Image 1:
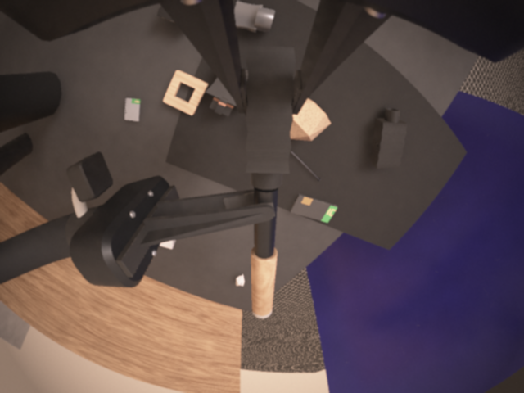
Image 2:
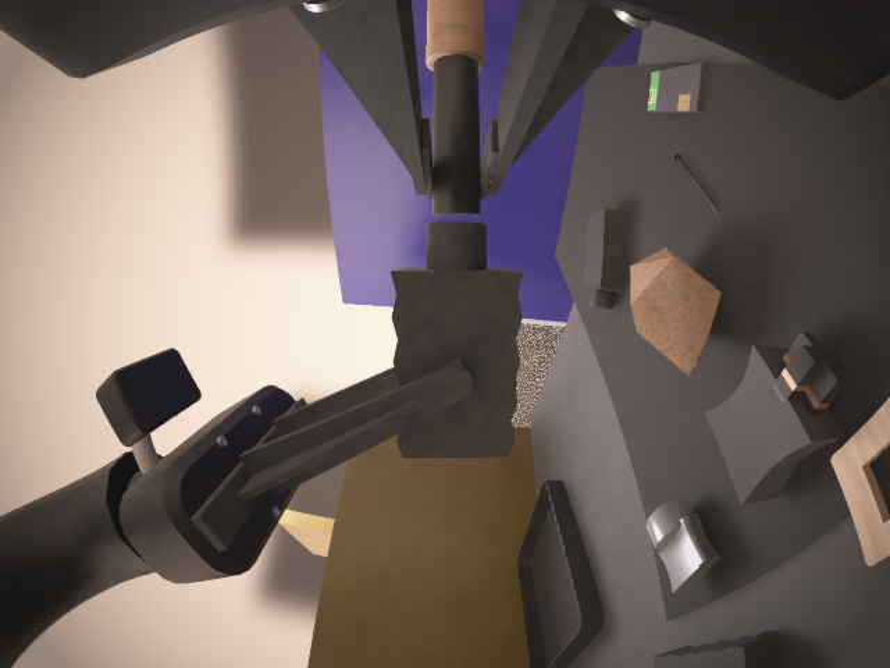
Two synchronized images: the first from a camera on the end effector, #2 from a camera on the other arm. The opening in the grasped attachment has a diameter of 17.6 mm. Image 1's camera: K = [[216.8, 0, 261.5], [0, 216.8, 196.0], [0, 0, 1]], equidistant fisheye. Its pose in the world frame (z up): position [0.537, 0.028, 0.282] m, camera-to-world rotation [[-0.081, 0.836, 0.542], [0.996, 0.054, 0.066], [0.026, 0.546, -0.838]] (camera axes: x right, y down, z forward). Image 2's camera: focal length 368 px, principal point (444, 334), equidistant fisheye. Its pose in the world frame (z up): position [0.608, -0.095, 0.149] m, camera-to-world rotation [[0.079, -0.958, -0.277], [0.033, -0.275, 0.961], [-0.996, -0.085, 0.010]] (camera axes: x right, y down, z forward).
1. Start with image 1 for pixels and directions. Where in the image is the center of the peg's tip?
(266, 187)
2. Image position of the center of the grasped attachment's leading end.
(266, 182)
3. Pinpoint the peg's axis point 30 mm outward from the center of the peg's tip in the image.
(267, 145)
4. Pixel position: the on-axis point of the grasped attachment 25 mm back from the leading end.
(267, 148)
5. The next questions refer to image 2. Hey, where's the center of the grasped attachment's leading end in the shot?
(456, 224)
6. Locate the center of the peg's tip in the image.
(456, 215)
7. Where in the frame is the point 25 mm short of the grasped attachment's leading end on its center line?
(456, 292)
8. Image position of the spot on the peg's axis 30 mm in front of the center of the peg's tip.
(456, 297)
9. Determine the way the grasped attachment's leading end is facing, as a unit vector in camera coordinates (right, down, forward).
[0.00, -0.98, -0.22]
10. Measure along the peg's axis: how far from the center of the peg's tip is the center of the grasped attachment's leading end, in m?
0.0032 m
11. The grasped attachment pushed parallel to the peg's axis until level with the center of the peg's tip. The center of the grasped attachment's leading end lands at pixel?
(456, 215)
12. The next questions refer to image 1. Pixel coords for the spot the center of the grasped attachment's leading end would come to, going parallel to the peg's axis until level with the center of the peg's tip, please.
(266, 187)
